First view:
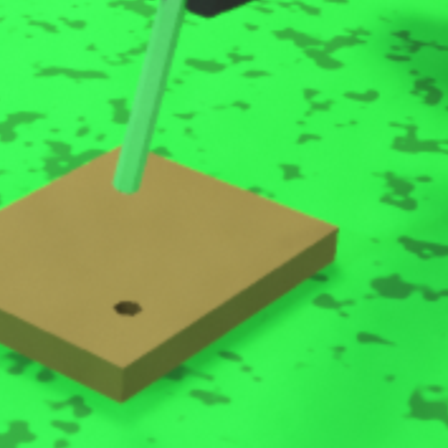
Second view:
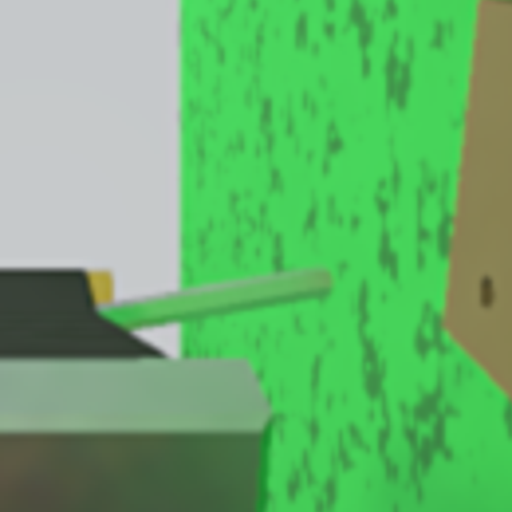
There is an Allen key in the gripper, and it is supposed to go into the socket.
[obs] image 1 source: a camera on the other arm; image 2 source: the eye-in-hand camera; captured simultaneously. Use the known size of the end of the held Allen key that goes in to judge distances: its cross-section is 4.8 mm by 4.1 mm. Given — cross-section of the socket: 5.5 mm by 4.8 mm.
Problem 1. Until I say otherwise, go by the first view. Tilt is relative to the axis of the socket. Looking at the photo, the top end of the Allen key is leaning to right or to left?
right
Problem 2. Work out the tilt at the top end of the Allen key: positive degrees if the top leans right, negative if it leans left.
+11°
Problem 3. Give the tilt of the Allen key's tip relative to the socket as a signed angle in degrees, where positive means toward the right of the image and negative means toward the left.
-11°
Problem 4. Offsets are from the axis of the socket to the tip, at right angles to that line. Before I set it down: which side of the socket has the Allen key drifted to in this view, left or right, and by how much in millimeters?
Left, 1.5 millimeters
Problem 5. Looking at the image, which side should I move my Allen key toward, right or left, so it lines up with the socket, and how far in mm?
Right, 1.5 mm
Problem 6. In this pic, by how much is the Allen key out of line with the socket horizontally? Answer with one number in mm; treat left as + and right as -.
+1.5 mm
